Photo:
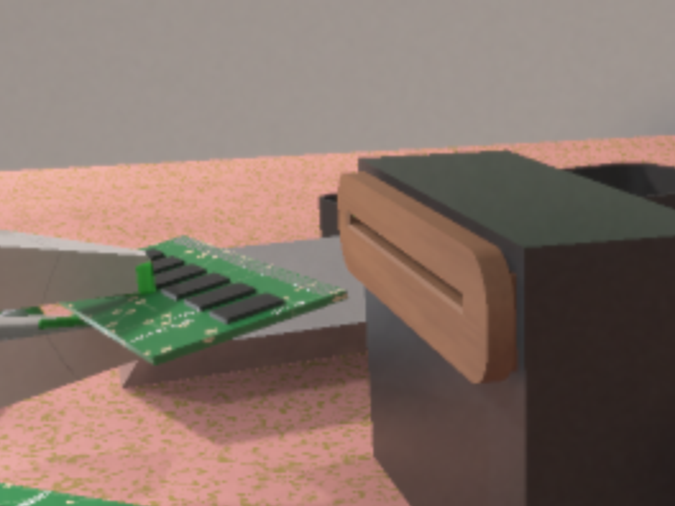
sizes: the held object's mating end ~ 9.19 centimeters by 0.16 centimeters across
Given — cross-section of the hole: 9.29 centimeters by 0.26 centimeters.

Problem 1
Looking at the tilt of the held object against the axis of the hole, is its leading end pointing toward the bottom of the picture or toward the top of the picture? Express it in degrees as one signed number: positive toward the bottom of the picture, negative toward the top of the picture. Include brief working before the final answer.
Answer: Leading end at (255, 262)
30 mm back along its center line: (110, 309)
If it were straight, that would be at (98, 274)
The difference has a component of 35.5 px toward the bottom of the picture
At about 5.28 px/mm, that's 35.5 / 5.28 = 6.7 mm
Its rear end leans asin(6.7 / 30) = 13° that way, so its leading end points toward the top of the picture
So: -13
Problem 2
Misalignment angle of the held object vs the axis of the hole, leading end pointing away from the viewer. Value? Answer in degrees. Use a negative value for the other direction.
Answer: 9
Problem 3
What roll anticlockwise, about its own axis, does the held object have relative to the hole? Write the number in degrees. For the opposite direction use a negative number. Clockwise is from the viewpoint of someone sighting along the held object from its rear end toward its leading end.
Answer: 2
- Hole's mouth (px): (396, 254)
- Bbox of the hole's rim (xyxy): [348, 214, 459, 309]
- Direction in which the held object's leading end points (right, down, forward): [0.83, -0.36, 0.42]
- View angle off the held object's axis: 73°
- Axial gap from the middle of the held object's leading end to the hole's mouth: 29.6 mm
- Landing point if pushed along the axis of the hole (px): (398, 251)
